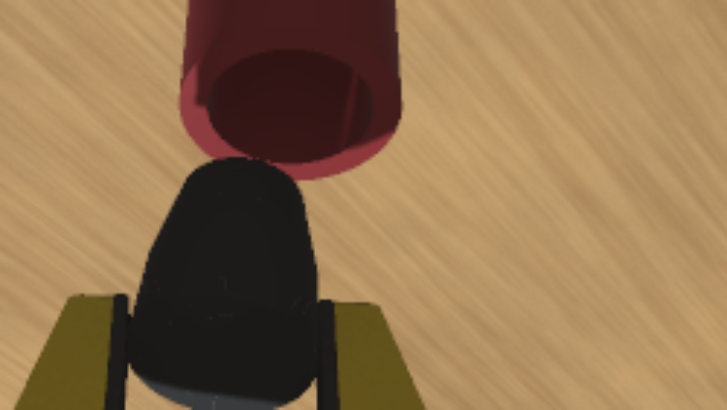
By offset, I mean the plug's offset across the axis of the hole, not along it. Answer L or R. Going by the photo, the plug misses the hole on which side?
L
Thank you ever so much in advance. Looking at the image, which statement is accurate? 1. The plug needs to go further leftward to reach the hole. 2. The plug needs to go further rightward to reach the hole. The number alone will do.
2
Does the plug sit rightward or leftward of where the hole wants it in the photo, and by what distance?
Leftward, 5.2 mm
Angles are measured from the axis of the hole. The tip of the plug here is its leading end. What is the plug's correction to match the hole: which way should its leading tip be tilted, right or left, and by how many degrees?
Left, 4 degrees
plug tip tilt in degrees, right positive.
4
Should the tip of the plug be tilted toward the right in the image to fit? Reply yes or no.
no
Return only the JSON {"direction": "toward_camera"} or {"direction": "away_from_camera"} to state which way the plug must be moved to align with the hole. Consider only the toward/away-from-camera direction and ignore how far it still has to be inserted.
{"direction": "toward_camera"}
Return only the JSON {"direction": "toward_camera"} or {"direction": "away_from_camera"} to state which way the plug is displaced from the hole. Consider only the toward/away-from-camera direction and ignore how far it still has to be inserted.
{"direction": "away_from_camera"}
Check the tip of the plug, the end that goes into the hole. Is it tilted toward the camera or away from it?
Away from it
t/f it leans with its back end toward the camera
true
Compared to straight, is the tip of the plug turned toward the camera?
No
